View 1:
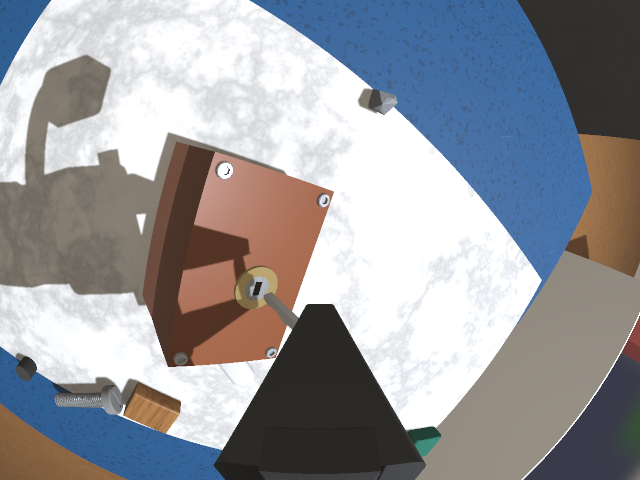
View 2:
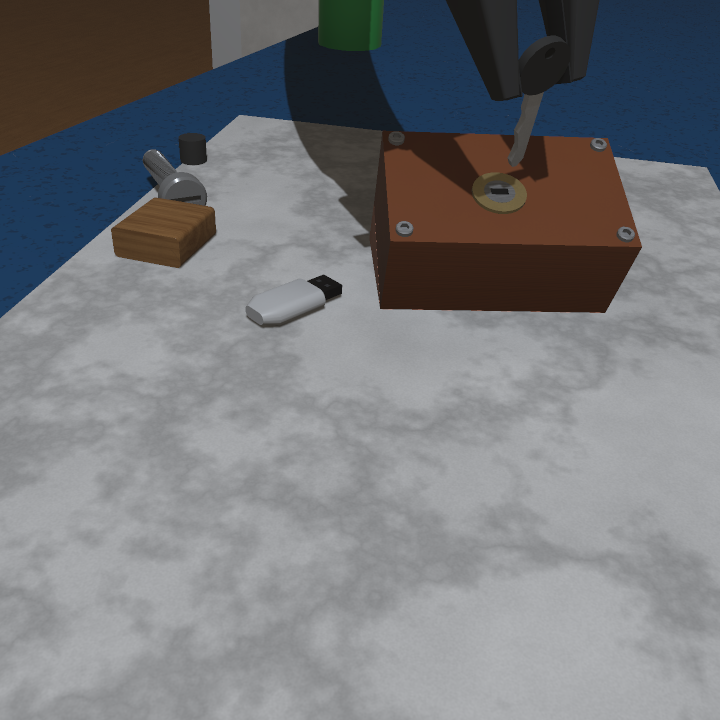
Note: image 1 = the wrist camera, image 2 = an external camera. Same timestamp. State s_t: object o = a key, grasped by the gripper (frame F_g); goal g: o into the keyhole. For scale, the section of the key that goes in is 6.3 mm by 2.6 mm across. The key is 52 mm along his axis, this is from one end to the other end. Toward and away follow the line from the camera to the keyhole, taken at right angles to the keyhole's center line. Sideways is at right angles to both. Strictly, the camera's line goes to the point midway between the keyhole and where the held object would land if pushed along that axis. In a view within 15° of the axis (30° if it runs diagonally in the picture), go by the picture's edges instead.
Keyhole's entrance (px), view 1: x=257, y=288
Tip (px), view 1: x=266, y=295
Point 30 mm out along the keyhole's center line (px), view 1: x=293, y=325
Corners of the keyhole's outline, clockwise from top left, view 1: x=256, y=281, x=262, y=282, x=258, y=295, x=252, y=295
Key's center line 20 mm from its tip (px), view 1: x=292, y=321
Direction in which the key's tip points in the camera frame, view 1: [-0.60, -0.34, 0.72]
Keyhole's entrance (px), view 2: x=499, y=191
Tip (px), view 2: x=512, y=164
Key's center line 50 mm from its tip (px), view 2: x=548, y=44
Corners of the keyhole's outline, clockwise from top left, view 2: x=490, y=188, x=507, y=188, x=509, y=194, x=491, y=194
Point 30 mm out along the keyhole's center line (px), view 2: x=518, y=129
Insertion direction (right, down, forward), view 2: [-0.07, 0.55, 0.83]
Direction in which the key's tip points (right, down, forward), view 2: [-0.06, 0.56, 0.83]
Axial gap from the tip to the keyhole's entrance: 11.5 mm
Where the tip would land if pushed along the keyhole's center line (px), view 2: x=505, y=186
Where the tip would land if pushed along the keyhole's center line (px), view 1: x=253, y=283

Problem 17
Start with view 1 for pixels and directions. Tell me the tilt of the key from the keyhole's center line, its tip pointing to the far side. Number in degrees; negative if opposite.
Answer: 1

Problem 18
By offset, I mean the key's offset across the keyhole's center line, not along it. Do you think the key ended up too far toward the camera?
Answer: Yes

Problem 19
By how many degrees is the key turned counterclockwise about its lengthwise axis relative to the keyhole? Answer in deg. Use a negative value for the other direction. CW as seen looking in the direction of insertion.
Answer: 25

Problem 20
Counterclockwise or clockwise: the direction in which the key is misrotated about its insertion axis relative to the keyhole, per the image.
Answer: counterclockwise

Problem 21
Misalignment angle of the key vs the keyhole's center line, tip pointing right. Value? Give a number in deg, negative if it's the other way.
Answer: 0
